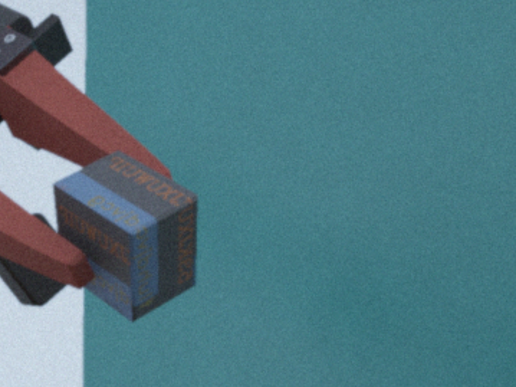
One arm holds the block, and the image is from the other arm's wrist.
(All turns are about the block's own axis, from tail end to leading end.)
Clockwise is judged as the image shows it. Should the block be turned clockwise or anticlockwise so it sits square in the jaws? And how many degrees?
Anticlockwise, 18.5 degrees
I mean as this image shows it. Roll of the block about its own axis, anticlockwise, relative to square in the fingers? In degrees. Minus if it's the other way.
-18.5
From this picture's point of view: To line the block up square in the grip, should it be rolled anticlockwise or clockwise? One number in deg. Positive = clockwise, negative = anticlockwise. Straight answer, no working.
-18.5
